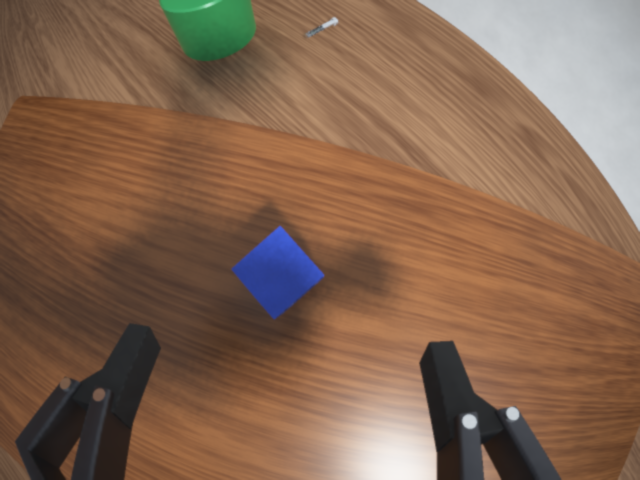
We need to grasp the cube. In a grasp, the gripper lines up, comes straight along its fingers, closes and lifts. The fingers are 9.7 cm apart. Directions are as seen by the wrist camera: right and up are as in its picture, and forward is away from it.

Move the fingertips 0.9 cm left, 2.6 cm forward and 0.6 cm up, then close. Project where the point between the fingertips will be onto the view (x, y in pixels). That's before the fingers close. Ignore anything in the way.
[269, 315]

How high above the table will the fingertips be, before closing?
2.9 cm

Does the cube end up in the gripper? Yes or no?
No

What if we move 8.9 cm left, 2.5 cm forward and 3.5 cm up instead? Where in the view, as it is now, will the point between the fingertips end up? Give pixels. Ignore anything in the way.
[107, 246]

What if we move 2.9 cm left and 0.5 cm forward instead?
[207, 343]

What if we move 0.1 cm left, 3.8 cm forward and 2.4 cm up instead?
[289, 271]

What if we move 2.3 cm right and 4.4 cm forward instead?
[342, 320]

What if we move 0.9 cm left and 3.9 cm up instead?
[255, 235]

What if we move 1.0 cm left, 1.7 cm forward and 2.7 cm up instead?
[263, 267]

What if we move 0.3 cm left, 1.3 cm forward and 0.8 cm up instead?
[280, 319]
